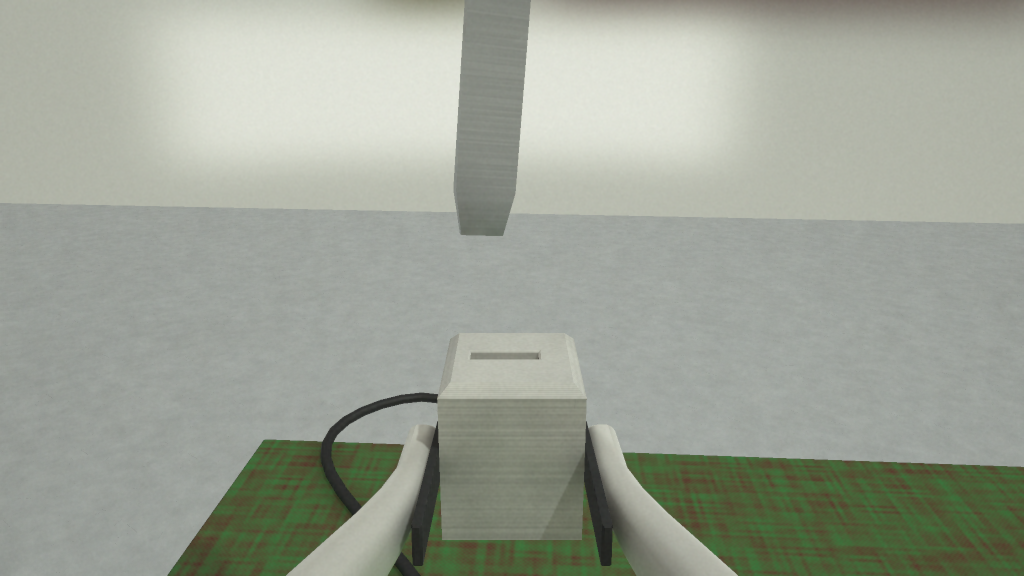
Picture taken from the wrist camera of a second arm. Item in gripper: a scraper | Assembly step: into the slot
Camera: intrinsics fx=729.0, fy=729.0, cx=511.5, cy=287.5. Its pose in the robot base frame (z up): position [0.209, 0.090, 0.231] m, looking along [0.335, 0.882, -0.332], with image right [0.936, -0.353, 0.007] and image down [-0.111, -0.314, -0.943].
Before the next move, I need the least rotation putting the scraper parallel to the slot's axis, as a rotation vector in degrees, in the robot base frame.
[3, -6, 0]
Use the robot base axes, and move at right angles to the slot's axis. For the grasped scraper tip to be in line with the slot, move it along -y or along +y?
-y
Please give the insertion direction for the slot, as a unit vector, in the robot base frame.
[0.00, -0.03, -1.00]
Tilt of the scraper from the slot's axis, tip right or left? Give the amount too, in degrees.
Left, 5 deg
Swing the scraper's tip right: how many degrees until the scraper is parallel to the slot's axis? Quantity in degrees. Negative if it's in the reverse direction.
5
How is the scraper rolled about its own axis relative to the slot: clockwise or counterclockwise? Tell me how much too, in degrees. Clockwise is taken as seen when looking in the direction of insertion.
Counterclockwise, 19 deg
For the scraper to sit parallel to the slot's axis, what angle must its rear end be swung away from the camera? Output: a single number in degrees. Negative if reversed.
-5
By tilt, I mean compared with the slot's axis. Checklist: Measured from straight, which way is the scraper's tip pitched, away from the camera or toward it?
The tip is pitched 5° toward the camera.
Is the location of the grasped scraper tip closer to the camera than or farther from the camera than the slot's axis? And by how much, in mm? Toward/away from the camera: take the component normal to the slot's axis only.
Closer, 0.7 mm
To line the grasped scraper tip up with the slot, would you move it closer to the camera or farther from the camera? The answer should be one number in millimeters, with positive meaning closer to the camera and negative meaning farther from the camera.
-0.7
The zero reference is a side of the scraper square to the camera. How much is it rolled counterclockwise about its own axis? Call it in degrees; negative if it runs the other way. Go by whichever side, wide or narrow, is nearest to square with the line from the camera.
17
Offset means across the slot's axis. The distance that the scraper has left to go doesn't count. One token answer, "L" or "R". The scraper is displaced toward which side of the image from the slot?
L
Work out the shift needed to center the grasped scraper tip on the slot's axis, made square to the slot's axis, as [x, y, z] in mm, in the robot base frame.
[4.2, -0.7, 0.0]
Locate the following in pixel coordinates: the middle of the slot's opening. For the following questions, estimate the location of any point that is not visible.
(504, 354)
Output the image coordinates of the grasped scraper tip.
(481, 235)
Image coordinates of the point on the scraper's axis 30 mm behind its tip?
(493, 65)
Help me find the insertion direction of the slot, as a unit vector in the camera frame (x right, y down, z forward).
[0.00, 0.95, 0.31]
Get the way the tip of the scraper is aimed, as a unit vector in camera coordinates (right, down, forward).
[-0.08, 0.97, 0.22]
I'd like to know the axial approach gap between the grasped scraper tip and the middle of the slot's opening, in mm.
24.1 mm
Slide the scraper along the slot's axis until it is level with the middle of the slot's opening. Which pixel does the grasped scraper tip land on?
(483, 356)
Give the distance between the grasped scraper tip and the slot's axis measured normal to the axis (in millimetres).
4.2 mm
